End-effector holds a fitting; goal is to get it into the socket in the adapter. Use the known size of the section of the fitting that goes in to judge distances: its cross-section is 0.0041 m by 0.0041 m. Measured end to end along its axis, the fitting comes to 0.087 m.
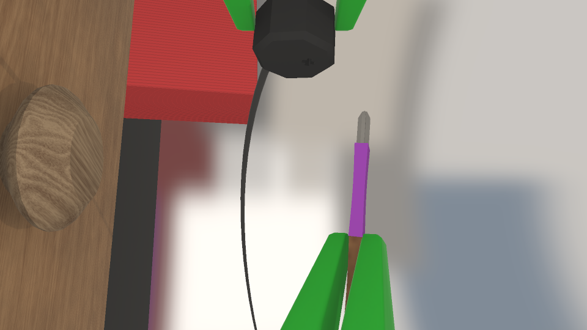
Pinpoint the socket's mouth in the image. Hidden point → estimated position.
[308, 62]
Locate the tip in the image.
[364, 111]
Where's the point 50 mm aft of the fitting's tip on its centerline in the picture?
[355, 257]
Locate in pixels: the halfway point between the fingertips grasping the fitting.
[357, 236]
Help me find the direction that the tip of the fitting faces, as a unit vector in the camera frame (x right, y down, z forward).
[0.10, -0.98, 0.18]
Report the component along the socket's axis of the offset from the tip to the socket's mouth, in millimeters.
16 mm
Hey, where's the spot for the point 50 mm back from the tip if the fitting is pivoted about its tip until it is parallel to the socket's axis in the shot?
[363, 259]
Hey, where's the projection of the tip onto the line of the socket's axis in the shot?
[306, 104]
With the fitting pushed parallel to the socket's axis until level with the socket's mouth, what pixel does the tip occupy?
[365, 70]
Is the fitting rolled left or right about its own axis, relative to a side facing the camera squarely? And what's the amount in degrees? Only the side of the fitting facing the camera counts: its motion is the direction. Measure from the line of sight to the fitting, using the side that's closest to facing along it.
Unclear from this view: probably between 12.0° left and 24.0° right. A closer look or another angle would help.
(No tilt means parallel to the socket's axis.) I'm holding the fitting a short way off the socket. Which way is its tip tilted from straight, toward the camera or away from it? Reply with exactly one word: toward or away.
toward
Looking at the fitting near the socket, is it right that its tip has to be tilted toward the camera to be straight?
No
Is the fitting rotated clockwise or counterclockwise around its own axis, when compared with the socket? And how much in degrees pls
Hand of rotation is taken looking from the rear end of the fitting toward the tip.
Hard to tell from this view: probably between 21.0° counterclockwise and 57.0° counterclockwise. A closer look or another angle would help.
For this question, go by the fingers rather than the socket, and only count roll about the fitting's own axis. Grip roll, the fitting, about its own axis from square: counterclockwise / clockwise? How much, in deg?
Hard to tell from this view: somewhere between 24.0° clockwise and 12.0° counterclockwise. A closer look or another angle would help.
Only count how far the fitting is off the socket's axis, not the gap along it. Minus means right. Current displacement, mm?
-20 mm
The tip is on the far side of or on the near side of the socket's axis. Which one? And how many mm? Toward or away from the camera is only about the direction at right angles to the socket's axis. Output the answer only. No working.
far side, 6 mm
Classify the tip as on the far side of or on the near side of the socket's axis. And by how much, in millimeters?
far side, 6 mm
